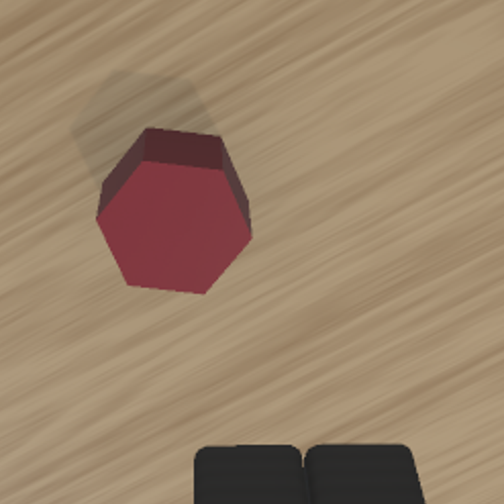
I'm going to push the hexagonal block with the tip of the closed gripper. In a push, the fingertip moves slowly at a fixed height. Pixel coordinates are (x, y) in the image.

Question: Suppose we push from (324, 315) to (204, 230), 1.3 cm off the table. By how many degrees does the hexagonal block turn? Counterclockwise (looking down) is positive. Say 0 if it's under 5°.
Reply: 0

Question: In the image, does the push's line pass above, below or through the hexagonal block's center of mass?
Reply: Through it

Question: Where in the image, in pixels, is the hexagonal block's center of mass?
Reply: (175, 209)

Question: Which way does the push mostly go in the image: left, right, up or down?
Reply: left
